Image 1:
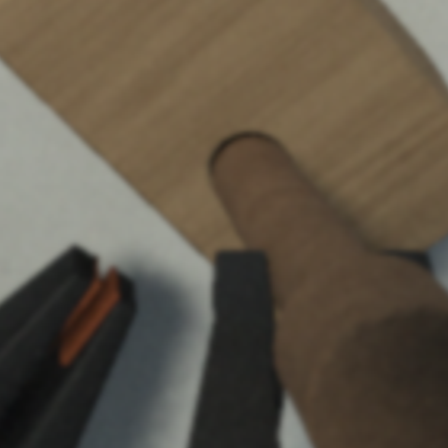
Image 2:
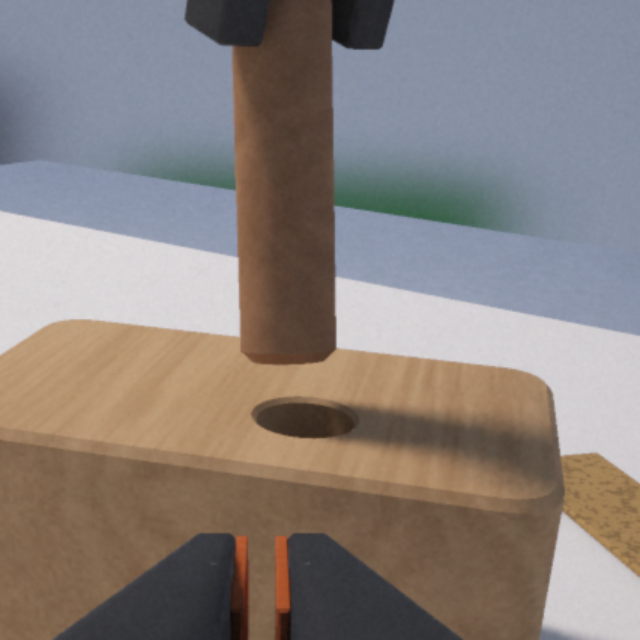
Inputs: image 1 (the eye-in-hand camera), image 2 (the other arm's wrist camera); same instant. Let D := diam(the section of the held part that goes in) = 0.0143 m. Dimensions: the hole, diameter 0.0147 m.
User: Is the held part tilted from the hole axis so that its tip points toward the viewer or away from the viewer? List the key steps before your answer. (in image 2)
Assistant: If it were straight, the held part would be seen about 71° from end-on
It's seen about 84° from end-on
Its back end leans 84 - 71 = 13° away from the viewer, so its tip points toward the viewer
Answer: Toward

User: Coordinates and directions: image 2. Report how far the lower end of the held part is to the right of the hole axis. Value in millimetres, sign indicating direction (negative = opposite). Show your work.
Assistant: Tip at [288, 360], hole at [305, 416]
Gap along the axis ≈ 7.7 mm
Pushed straight in, it lands at [285, 409]
Its miss has a component of 19.9 px to the left
Scale that way ≈ 6.66 px/mm
Offset = 19.9 / 6.66 = 3.0 mm
Answer: -3.0

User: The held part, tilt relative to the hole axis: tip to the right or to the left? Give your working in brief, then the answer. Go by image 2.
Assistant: Tip at [288, 360]
30 mm back along its center line: [284, 153]
If it were straight, that would be at [300, 154]
The difference has a component of 17.1 px to the left
At about 7.11 px/mm, that's 17.1 / 7.11 = 2.4 mm
Its back end leans asin(2.4 / 30) = 5° that way, so its tip points to the right
Answer: Right
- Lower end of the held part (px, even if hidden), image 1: [250, 173]
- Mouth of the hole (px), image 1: [249, 169]
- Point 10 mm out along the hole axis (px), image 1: [255, 197]
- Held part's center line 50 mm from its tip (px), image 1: [323, 279]
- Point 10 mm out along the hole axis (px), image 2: [309, 352]
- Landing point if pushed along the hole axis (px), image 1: [245, 152]
